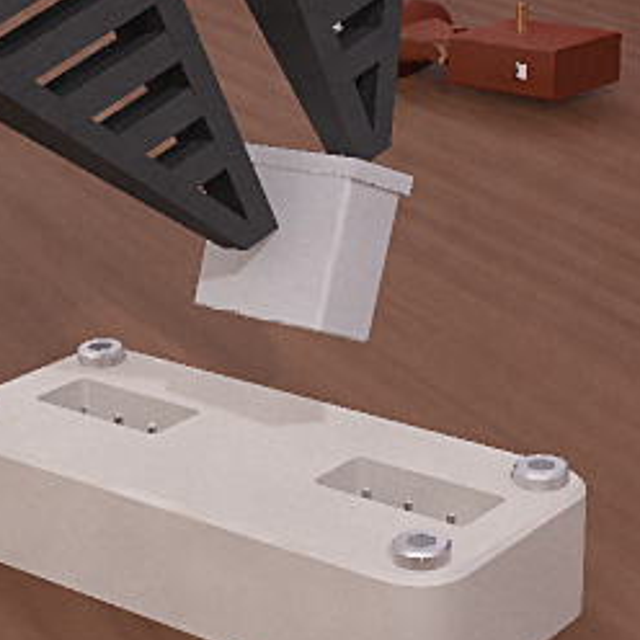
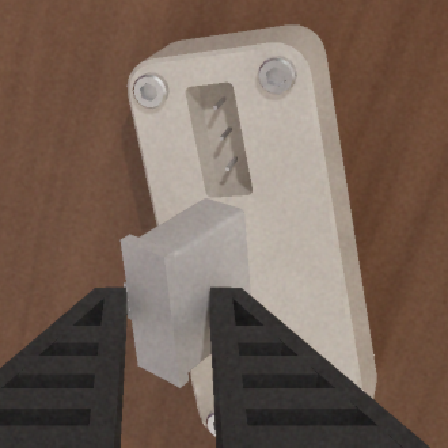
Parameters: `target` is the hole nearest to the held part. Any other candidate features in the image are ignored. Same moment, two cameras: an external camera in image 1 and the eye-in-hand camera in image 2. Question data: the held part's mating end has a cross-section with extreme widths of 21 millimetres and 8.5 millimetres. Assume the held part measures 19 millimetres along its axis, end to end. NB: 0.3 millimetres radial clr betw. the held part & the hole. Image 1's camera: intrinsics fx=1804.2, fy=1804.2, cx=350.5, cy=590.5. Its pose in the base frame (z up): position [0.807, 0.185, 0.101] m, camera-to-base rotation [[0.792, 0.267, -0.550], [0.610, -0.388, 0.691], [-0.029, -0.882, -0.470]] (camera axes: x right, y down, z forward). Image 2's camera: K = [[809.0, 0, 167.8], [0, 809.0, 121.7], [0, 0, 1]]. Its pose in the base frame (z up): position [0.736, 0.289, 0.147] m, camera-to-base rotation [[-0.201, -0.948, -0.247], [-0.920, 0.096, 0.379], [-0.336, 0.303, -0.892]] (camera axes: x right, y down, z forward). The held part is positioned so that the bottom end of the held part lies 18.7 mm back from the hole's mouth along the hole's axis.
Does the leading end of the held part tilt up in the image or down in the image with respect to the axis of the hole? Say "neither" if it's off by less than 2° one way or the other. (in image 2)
Up

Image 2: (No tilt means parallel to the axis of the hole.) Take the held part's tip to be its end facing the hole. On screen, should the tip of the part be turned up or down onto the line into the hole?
down

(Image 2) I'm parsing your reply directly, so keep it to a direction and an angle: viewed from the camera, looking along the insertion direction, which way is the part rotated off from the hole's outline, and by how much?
clockwise 8°

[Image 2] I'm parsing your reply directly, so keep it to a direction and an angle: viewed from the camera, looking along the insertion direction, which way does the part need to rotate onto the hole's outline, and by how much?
counterclockwise 8°

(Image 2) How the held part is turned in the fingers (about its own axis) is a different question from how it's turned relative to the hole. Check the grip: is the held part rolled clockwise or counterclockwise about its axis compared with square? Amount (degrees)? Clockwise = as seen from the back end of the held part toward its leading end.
Counterclockwise, 8°

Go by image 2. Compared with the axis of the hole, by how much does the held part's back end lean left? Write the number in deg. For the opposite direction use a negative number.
23

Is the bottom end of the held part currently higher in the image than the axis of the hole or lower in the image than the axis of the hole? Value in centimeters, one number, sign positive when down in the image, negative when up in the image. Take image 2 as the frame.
1.32

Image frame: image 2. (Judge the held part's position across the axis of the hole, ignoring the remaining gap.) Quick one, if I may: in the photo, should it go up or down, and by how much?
Up, 13.2 mm

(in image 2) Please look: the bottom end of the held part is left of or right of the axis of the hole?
Right

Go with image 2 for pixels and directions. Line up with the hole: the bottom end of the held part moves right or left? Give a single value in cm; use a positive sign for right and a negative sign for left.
-0.75
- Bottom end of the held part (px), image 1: (278, 322)
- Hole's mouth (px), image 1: (408, 490)
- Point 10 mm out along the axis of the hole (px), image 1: (407, 409)
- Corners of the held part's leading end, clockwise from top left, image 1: (190, 303), (244, 314), (370, 343), (317, 332)
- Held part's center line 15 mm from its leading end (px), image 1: (306, 190)
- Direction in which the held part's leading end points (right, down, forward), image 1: [-0.22, 0.97, 0.14]
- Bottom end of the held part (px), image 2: (229, 259)
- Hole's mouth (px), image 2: (219, 141)
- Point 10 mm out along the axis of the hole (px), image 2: (202, 160)
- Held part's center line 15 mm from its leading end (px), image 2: (167, 303)
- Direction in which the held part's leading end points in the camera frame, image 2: [0.68, -0.33, 0.66]
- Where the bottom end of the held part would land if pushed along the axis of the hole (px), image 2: (256, 213)
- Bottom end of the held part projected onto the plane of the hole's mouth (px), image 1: (286, 474)
